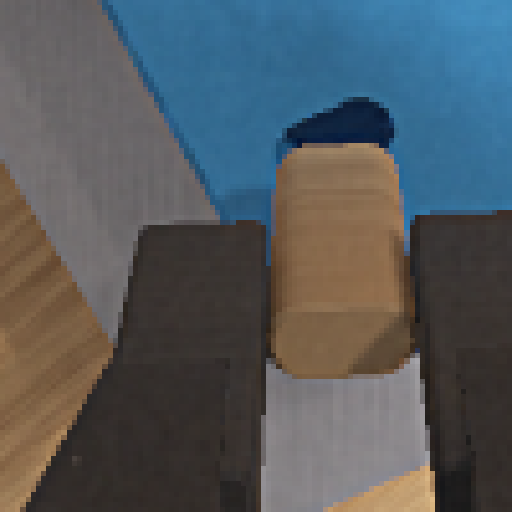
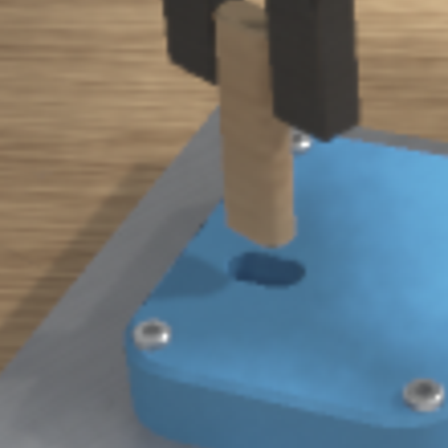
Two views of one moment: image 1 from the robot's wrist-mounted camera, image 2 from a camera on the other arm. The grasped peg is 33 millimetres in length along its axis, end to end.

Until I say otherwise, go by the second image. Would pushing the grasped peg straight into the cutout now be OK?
No. Tilt the grasped peg's rear end 2° left and 2° toward the camera, pivoting on its tip. Twist it 24° counterclockwise, as seen from its rear end. Then slide it straight in.

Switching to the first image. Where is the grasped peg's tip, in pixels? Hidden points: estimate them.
(337, 174)

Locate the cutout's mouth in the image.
(335, 143)

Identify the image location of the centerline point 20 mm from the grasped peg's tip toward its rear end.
(340, 266)

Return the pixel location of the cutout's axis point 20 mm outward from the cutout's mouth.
(338, 238)

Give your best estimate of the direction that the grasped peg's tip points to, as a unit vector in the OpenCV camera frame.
[-0.08, -0.27, 0.96]

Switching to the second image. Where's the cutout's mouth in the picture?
(264, 269)

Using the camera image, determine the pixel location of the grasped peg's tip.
(260, 230)

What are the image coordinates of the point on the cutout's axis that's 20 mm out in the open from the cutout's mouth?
(253, 148)

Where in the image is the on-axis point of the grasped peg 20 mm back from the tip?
(254, 103)

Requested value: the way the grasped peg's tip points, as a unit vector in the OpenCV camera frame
[0.01, 0.85, 0.53]

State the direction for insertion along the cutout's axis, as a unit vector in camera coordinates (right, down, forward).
[0.04, 0.83, 0.56]

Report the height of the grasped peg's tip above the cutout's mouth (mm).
6.8 mm

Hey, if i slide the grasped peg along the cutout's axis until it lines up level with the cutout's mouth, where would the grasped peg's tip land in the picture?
(263, 269)

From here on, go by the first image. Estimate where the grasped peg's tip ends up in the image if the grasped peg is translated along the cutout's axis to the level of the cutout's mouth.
(336, 144)

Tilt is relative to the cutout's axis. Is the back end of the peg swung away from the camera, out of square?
No

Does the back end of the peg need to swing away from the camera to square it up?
Yes
